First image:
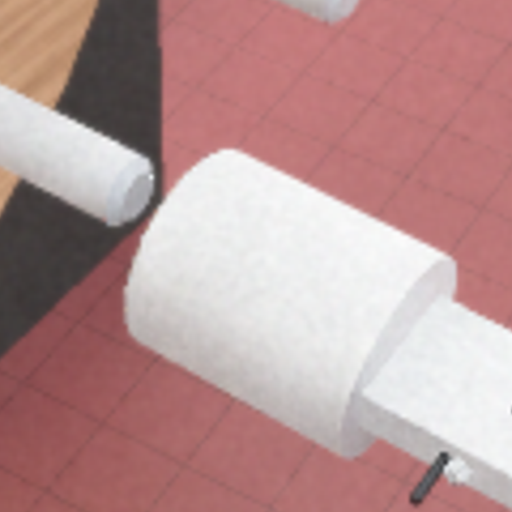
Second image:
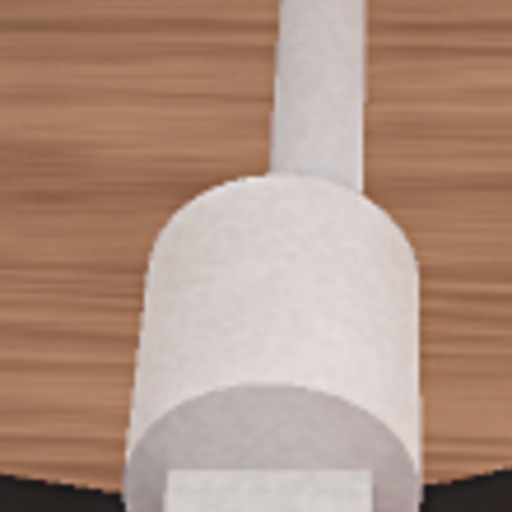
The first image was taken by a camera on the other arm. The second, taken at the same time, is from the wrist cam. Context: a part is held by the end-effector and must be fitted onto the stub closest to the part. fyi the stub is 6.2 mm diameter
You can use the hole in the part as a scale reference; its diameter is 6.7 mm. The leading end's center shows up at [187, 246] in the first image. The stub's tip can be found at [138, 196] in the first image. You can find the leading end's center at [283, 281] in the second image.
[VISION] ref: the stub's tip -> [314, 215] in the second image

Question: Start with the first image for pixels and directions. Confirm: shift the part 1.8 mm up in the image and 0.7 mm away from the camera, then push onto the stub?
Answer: Yes. It's already straight, so go ahead.
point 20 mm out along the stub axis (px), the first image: [343, 302]
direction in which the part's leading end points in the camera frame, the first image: [-0.83, -0.45, 0.33]
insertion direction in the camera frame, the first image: [-0.83, -0.45, 0.34]
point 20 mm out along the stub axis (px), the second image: [306, 415]
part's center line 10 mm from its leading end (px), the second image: [277, 384]
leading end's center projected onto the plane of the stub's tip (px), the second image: [286, 222]
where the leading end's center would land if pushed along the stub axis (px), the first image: [124, 213]
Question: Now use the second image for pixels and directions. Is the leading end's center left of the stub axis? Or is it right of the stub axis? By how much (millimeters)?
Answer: left, 1.8 mm
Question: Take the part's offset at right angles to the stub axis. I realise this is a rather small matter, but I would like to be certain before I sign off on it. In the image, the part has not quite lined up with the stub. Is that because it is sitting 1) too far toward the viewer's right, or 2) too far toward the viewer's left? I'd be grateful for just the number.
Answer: 2
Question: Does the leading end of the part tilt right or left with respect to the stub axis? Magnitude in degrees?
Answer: 0 degrees
